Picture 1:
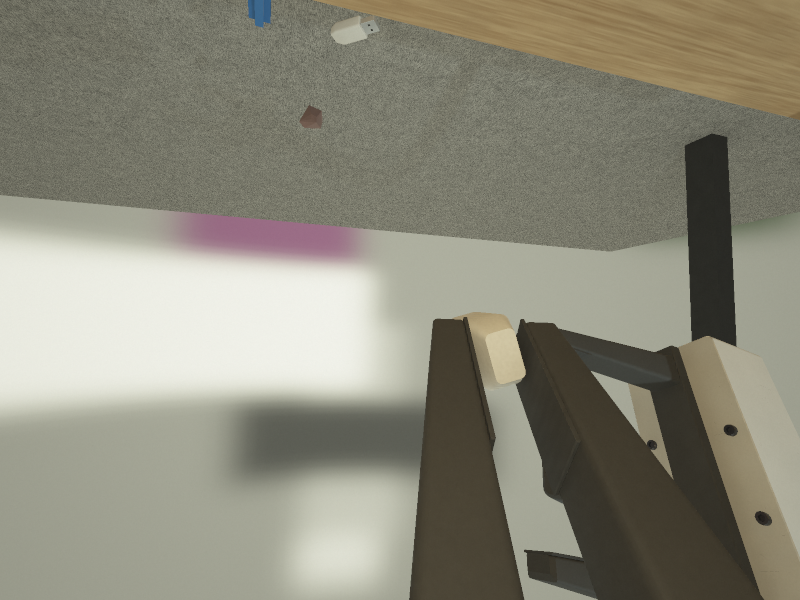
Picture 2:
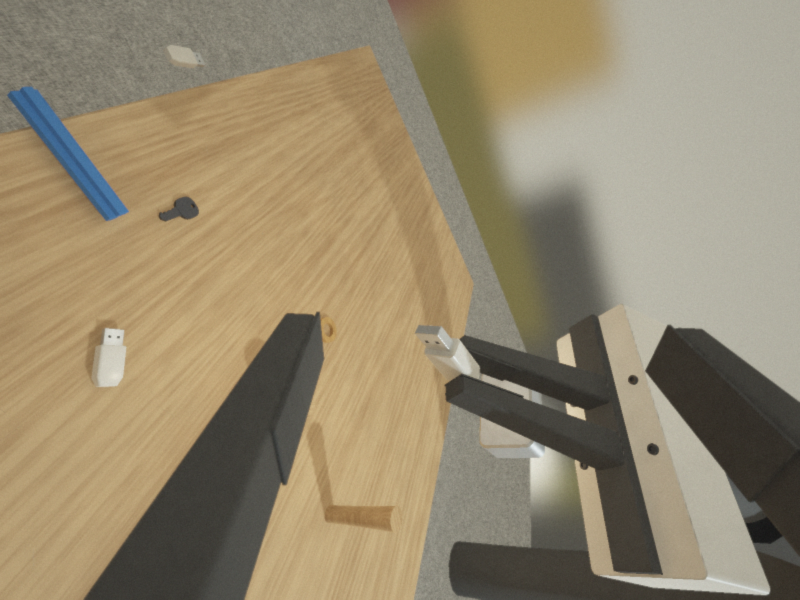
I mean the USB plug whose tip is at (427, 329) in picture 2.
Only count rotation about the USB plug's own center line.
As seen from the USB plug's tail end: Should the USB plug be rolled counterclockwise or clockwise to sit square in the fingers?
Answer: clockwise
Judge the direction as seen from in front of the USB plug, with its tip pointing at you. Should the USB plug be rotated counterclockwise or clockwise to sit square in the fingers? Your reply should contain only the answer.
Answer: counterclockwise
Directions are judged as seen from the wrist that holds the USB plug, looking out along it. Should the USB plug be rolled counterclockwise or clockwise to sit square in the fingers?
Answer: clockwise
